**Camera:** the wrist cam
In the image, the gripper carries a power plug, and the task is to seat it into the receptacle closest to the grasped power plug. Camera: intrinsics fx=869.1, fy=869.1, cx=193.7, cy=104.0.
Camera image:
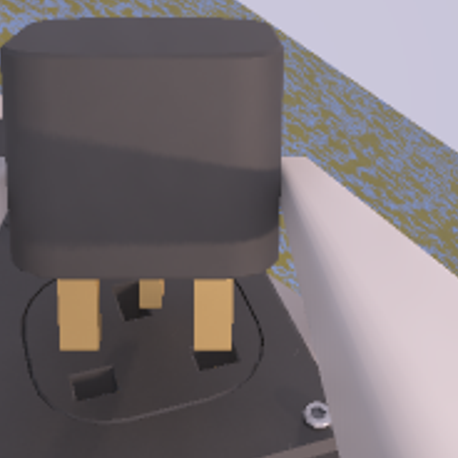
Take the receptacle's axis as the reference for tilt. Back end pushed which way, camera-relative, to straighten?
Toward the camera.
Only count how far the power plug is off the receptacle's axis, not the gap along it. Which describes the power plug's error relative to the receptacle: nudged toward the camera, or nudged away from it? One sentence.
It's nudged toward the camera.
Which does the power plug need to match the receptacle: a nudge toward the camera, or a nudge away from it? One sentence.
It needs a nudge away from the camera.
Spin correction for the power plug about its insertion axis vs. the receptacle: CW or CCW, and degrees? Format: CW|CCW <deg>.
CCW 18
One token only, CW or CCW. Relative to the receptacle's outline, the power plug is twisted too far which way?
CW
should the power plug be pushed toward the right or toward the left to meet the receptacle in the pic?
toward the left
